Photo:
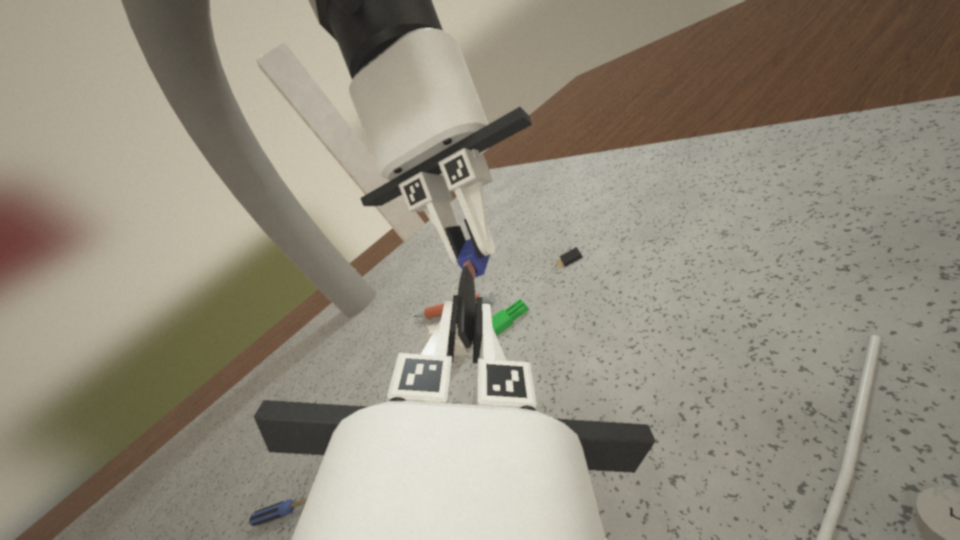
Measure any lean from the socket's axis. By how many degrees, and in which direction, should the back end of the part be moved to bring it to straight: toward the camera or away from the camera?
11°, away from the camera
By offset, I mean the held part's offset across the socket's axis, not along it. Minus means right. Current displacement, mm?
1.1 mm
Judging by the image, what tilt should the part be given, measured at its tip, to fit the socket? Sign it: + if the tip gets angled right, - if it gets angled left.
8°
